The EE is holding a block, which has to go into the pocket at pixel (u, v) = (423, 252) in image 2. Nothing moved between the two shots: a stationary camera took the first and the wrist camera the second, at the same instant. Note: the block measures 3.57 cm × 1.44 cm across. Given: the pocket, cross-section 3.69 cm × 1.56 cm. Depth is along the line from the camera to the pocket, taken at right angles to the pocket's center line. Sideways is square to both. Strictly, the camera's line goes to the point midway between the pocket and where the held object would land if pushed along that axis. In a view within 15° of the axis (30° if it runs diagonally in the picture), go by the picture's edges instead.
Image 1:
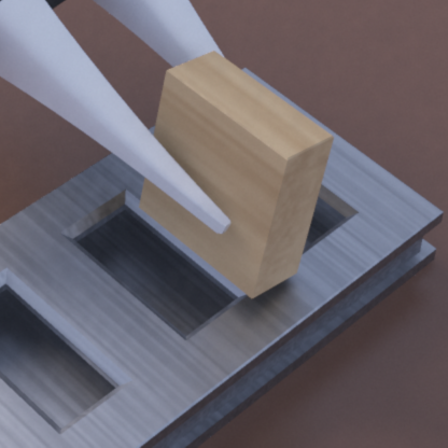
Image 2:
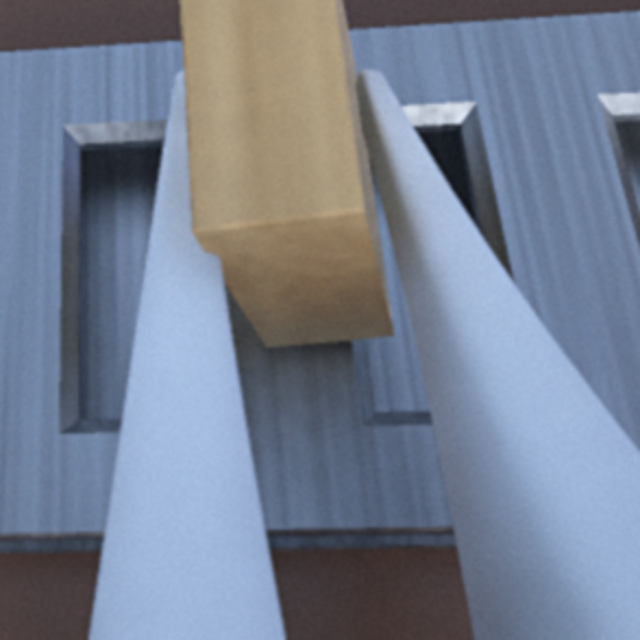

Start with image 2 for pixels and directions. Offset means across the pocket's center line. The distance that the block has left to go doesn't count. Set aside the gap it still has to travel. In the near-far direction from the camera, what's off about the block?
It's too far from the camera.
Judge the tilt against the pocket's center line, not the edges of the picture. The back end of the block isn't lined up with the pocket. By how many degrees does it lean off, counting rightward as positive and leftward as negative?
-10°
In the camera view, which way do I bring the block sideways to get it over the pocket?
To the right
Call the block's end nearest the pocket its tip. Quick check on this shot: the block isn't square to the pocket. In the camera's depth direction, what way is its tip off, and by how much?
Away from the camera, 5°
